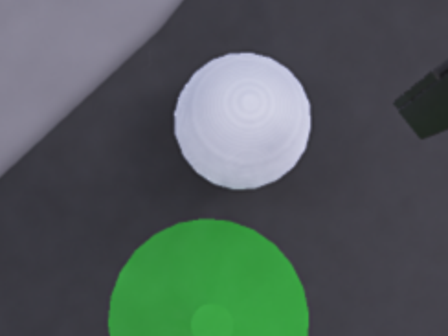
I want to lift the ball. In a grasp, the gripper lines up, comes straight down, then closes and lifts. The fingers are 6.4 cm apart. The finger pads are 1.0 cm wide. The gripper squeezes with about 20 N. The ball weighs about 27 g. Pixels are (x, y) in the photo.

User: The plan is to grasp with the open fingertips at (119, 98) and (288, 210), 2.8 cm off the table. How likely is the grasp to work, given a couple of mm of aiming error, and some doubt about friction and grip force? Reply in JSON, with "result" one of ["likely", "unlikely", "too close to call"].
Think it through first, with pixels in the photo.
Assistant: Way in: clear.
The fingers overlap it by 1.2 cm from their tips.
They meet a corner or a slope.
That's too steep for friction to hold.
Answer: {"result": "unlikely"}
